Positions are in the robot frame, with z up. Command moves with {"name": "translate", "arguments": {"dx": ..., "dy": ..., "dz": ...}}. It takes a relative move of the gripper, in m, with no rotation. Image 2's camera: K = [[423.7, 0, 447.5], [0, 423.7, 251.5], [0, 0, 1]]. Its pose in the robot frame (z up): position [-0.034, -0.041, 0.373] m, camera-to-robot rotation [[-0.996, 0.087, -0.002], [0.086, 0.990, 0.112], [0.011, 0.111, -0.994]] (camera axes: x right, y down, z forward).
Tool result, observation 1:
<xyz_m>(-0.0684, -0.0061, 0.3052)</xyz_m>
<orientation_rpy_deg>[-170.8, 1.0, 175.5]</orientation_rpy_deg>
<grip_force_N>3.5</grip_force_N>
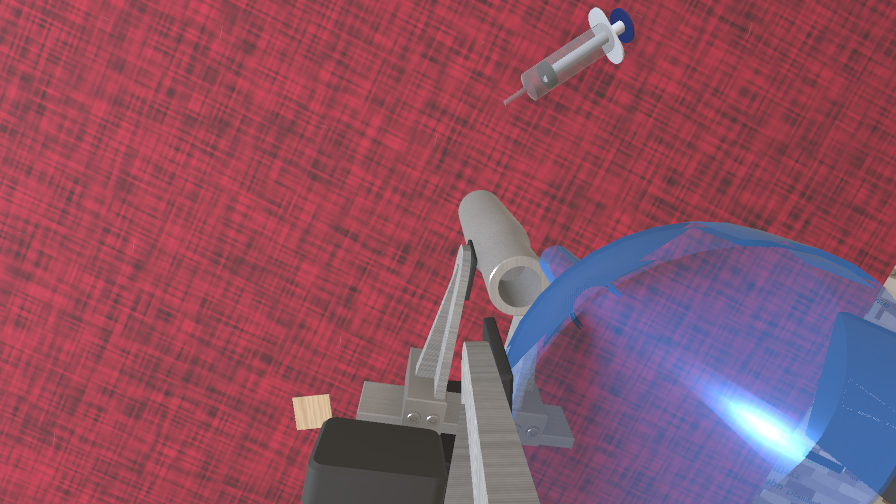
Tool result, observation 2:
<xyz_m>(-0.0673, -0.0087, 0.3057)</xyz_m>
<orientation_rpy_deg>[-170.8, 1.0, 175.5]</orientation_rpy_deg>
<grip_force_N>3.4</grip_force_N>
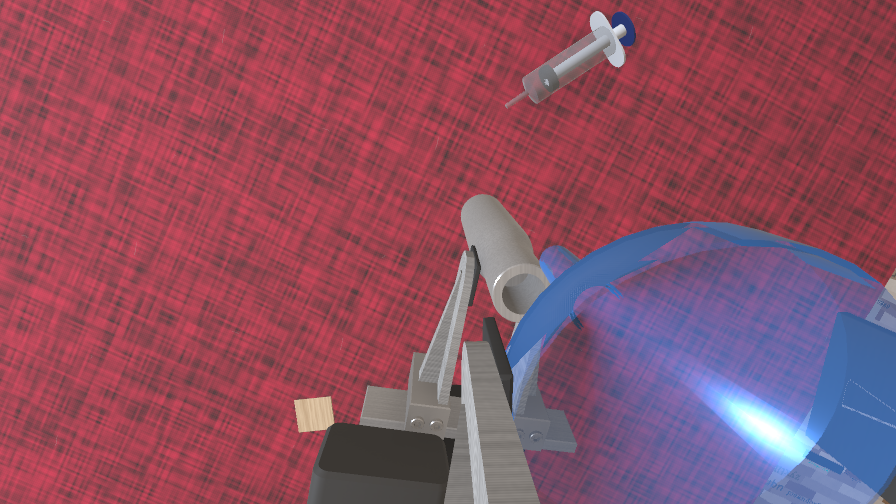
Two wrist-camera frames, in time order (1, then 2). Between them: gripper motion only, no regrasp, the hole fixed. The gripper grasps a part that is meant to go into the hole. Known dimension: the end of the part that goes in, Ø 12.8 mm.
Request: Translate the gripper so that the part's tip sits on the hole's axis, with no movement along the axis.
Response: {"name": "translate", "arguments": {"dx": 0.0100, "dy": 0.0111, "dz": -0.0020}}

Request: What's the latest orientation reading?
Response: [-170.8, 1.0, 175.5]
